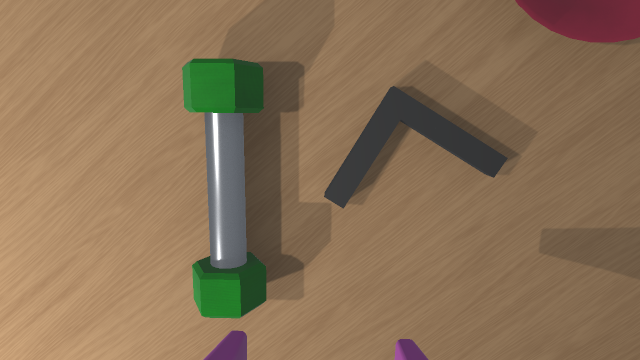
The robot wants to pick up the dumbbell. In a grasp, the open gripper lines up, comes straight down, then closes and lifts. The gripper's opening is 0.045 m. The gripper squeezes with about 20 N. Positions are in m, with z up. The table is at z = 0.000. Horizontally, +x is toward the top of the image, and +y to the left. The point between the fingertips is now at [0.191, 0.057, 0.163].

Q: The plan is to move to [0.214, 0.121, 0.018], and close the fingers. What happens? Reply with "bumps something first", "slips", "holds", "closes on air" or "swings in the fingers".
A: holds

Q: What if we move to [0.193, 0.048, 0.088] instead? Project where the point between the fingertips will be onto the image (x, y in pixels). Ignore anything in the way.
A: [342, 257]

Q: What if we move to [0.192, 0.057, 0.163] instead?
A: [320, 351]

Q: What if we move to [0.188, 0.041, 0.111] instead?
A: [359, 287]
